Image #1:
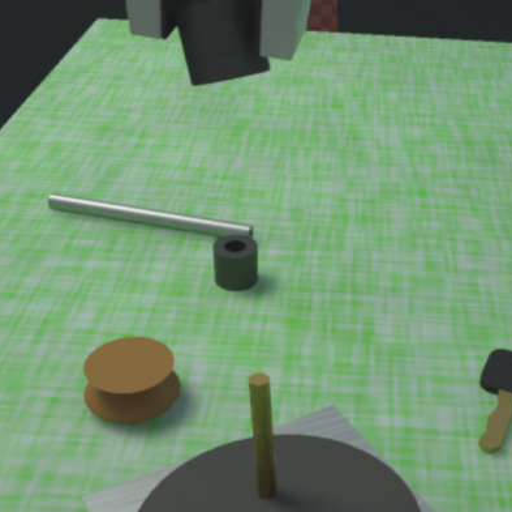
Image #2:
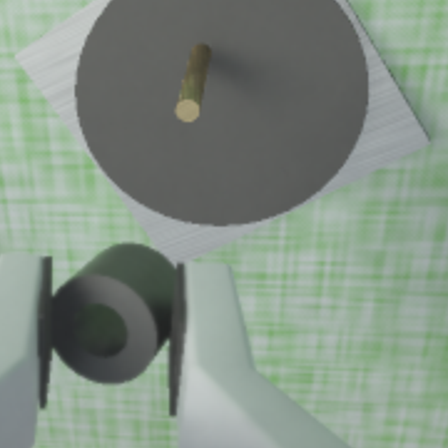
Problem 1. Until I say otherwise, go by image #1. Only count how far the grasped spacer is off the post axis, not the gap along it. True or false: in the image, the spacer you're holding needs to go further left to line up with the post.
False

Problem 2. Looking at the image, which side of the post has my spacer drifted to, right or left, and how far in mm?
Left, 1.4 mm

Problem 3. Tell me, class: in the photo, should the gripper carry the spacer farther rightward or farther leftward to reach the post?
It should carry it farther rightward.

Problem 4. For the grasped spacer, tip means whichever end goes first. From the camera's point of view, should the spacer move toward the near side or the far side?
Toward the near side.

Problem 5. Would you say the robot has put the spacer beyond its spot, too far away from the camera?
Yes

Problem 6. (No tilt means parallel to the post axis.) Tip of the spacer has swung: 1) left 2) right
2

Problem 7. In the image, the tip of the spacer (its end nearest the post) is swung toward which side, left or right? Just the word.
right

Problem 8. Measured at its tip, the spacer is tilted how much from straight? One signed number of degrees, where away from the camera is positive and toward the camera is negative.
-14°

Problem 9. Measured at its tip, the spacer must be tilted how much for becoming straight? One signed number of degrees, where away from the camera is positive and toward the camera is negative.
+14°
